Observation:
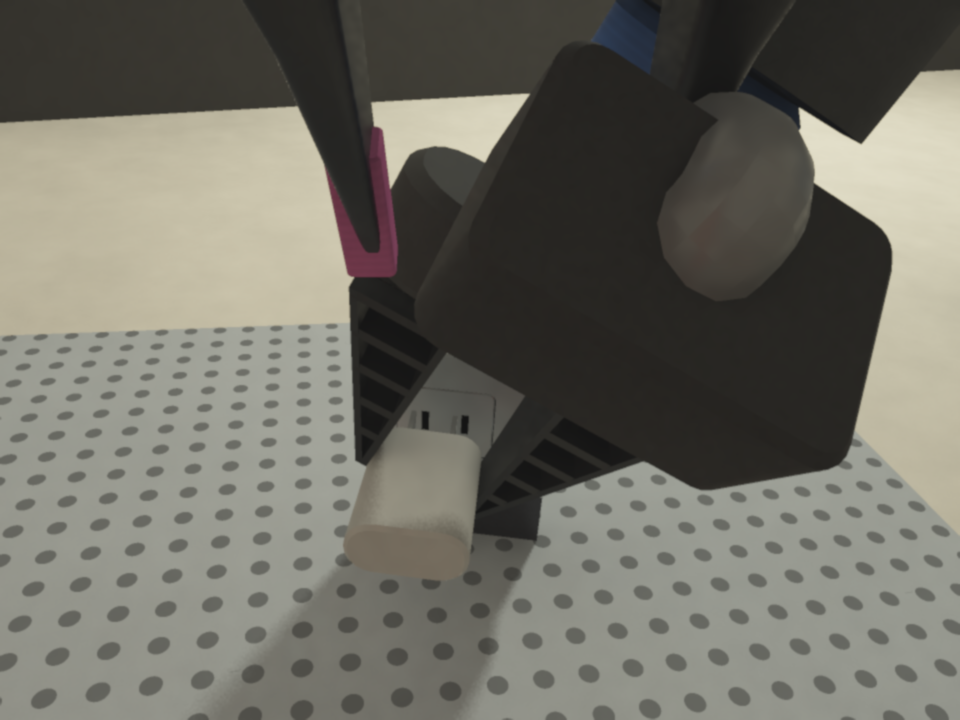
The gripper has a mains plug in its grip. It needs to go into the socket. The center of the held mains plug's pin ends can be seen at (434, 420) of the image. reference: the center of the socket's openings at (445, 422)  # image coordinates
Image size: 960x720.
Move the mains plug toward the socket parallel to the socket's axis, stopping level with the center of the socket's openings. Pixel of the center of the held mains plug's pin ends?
(437, 409)

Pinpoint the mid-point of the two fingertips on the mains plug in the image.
(419, 474)

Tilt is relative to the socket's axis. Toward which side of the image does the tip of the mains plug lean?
Left

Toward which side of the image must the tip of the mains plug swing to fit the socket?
Right

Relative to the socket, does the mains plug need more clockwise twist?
No.

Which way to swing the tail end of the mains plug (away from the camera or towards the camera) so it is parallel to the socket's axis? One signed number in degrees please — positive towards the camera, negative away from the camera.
1

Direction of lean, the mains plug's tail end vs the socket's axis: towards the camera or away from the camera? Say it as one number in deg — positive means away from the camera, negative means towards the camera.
1

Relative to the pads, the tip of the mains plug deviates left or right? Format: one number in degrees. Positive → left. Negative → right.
2

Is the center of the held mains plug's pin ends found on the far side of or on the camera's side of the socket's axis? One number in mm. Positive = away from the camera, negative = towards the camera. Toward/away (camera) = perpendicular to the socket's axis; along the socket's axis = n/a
-4

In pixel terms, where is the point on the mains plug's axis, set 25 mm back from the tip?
(423, 473)

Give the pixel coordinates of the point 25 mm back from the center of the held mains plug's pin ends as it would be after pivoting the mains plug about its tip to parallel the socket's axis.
(420, 471)

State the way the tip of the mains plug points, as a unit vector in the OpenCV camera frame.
[0.08, -0.52, 0.85]

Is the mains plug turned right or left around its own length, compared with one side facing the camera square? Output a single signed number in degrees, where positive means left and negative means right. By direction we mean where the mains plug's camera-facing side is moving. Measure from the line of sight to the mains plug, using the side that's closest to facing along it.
5

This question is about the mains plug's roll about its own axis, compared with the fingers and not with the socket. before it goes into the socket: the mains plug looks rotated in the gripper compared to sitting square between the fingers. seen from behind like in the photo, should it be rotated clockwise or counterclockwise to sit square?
clockwise
